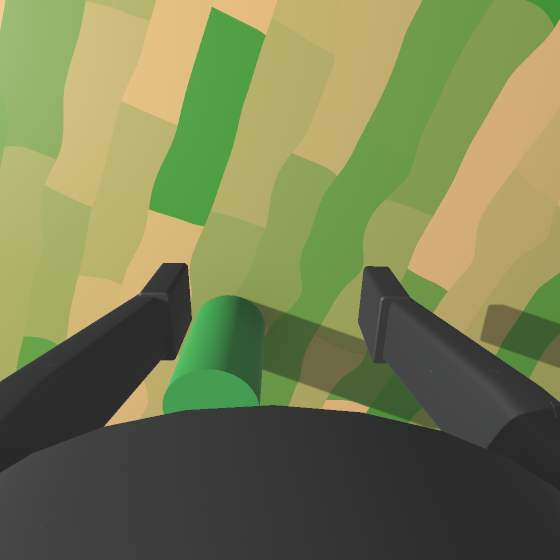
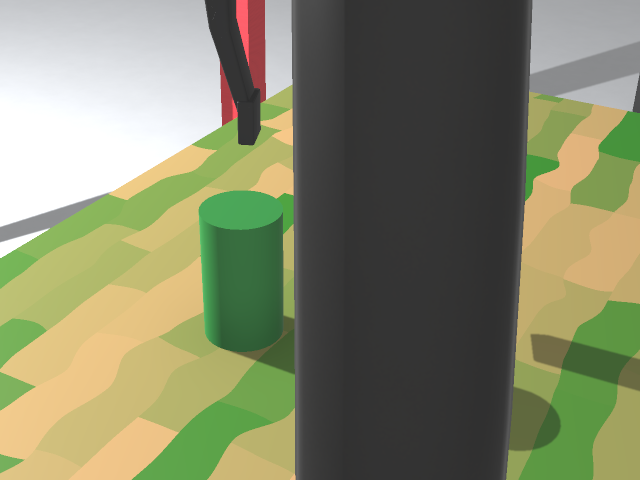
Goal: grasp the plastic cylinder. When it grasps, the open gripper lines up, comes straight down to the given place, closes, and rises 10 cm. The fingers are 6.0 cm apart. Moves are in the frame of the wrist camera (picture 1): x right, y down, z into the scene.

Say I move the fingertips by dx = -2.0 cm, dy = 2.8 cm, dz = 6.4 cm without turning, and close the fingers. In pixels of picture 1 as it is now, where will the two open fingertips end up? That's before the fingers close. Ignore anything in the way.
[179, 343] and [296, 344]

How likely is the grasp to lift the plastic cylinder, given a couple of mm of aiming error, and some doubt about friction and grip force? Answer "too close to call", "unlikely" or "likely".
too close to call
